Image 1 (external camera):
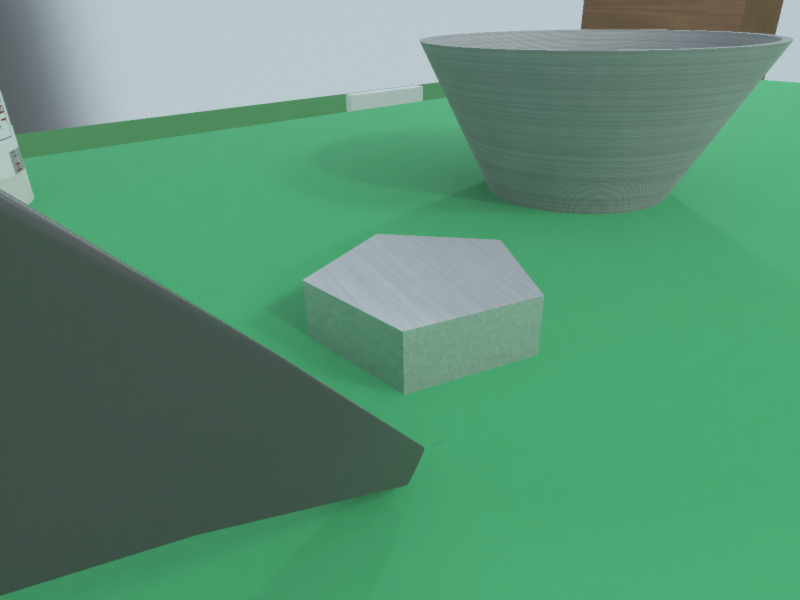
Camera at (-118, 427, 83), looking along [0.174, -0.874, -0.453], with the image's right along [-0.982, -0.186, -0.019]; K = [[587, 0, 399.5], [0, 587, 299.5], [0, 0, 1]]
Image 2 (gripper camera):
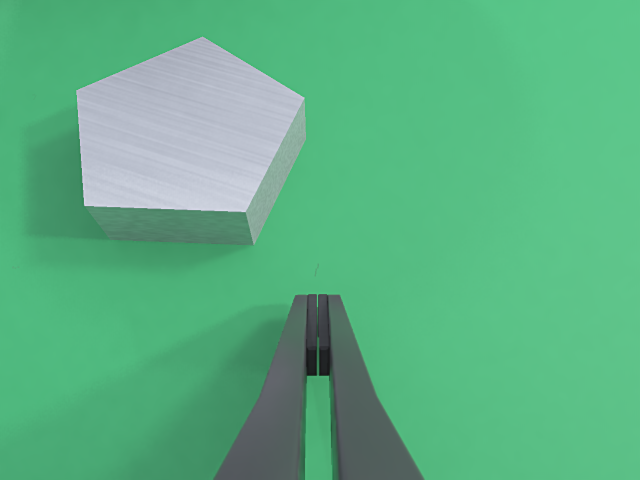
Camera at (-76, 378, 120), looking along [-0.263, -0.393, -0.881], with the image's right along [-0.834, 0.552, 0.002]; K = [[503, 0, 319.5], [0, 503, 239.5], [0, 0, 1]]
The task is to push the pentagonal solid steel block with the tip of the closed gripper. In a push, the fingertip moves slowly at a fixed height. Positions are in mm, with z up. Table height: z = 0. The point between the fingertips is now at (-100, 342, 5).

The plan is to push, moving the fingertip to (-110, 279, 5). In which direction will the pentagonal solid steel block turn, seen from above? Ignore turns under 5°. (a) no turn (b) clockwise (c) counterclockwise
c
